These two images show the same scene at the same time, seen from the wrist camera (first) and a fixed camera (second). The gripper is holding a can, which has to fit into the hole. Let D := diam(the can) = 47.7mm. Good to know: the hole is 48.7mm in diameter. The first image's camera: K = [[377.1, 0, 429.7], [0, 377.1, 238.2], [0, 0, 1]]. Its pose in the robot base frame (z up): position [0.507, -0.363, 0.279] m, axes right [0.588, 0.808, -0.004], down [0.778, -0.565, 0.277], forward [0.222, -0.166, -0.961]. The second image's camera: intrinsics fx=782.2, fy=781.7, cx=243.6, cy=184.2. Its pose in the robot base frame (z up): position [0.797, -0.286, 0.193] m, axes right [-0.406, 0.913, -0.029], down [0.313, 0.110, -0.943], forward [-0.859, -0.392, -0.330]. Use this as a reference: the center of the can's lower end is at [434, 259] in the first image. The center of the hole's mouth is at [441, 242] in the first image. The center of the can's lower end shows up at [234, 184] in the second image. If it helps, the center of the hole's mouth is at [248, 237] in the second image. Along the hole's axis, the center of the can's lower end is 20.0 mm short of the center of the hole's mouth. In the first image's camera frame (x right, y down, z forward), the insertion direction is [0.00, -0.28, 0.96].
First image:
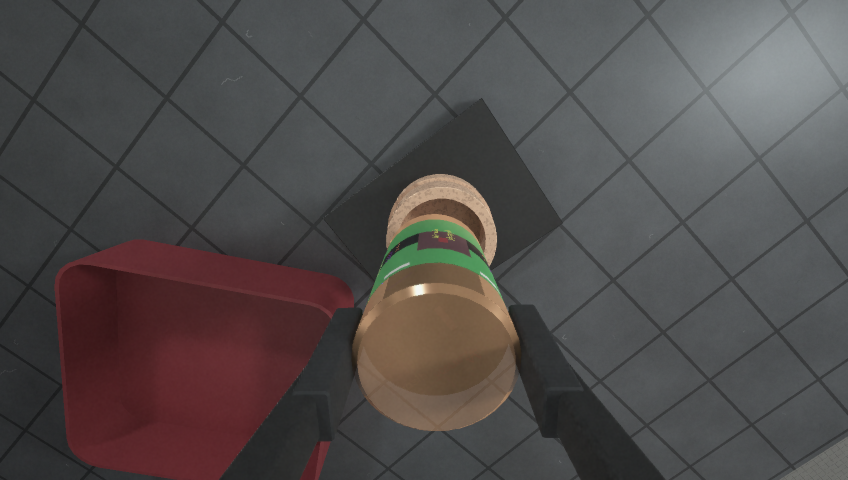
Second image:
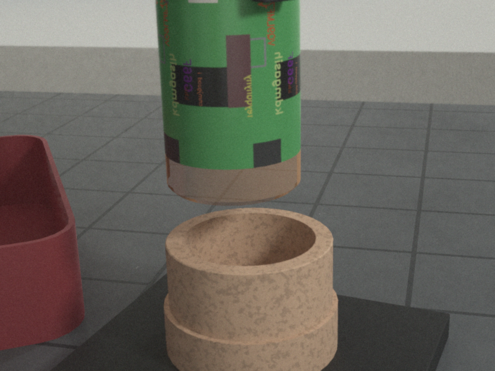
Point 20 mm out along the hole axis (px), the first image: [442, 253]
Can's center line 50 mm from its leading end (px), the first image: [435, 303]
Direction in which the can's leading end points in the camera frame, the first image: [0.00, -0.28, 0.96]
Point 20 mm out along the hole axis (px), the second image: [247, 185]
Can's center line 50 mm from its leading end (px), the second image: [229, 44]
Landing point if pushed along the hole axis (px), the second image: [235, 235]
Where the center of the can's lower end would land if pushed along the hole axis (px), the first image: [434, 247]
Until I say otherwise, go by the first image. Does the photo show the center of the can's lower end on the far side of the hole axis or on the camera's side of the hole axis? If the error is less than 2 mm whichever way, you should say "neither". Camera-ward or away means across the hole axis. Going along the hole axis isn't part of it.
Far side
